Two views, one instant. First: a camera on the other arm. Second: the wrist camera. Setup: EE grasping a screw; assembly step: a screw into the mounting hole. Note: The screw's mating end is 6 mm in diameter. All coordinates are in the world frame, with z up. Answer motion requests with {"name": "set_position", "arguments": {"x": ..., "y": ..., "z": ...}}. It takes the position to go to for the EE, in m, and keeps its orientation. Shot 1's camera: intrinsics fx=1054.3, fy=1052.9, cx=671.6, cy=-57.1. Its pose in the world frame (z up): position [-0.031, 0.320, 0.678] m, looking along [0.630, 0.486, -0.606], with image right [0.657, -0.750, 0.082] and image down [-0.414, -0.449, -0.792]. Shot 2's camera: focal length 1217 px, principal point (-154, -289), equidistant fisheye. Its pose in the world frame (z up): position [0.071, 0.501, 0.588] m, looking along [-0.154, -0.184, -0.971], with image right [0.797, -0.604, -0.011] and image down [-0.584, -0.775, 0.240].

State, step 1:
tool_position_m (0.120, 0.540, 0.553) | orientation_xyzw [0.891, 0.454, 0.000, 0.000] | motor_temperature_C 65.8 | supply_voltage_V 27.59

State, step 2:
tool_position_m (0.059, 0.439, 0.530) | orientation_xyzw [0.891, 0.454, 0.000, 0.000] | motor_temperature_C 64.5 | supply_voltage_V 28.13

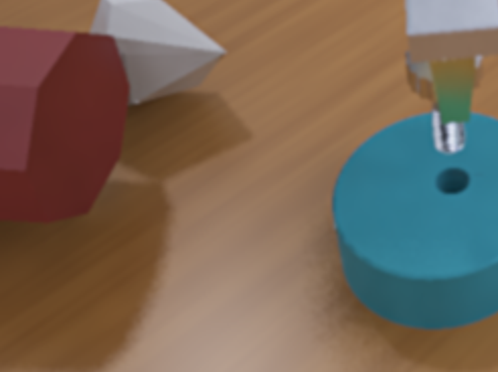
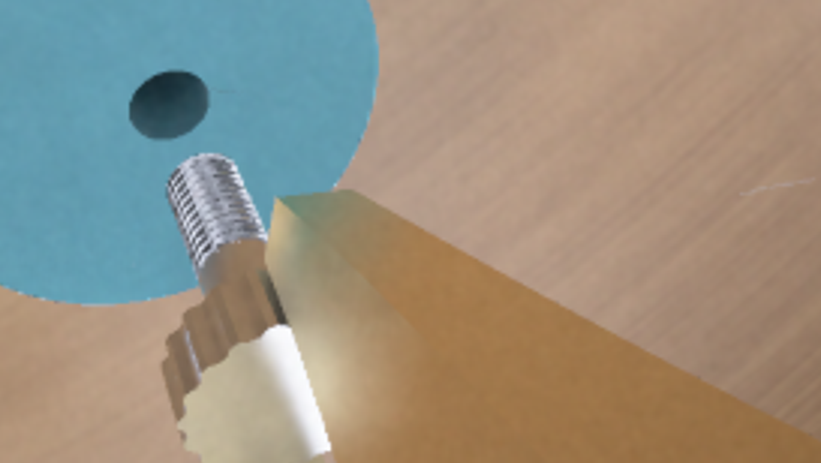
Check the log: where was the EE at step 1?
(0.120, 0.540, 0.553)
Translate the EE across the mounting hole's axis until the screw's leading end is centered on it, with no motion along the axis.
{"name": "set_position", "arguments": {"x": 0.059, "y": 0.439, "z": 0.530}}
